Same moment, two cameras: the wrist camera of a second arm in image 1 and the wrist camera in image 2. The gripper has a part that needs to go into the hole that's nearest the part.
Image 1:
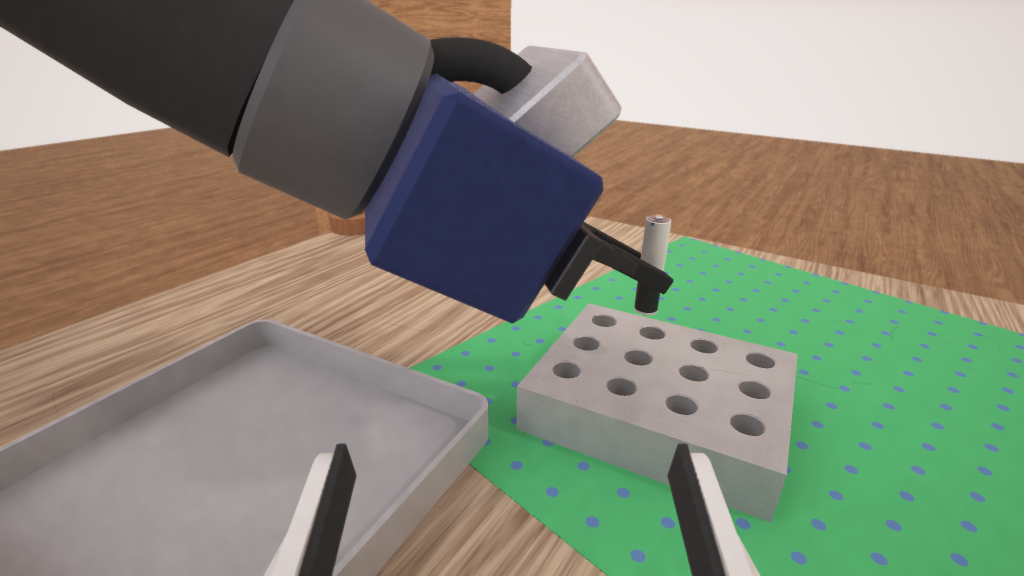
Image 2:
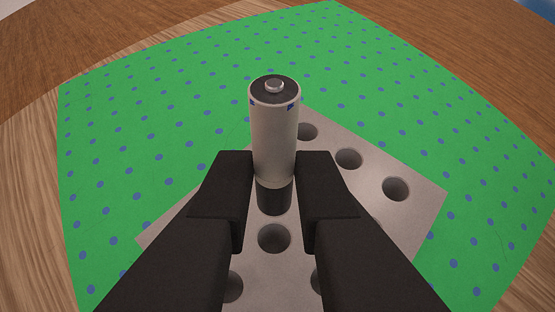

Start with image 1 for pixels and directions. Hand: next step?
It's lined up and straight, so push it straight in.
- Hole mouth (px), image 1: [638, 356]
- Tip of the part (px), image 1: [645, 310]
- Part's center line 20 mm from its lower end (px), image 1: [651, 270]
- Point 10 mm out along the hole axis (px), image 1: [640, 339]
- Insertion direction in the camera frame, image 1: [-0.01, 0.90, 0.44]
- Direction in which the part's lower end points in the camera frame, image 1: [-0.02, 0.90, 0.44]
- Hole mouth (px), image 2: [274, 237]
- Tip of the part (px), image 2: [274, 203]
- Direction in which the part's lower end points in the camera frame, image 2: [-0.01, 0.63, 0.77]
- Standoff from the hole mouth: 25 mm
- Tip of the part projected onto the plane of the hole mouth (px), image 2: [274, 236]
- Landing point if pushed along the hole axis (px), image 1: [639, 356]
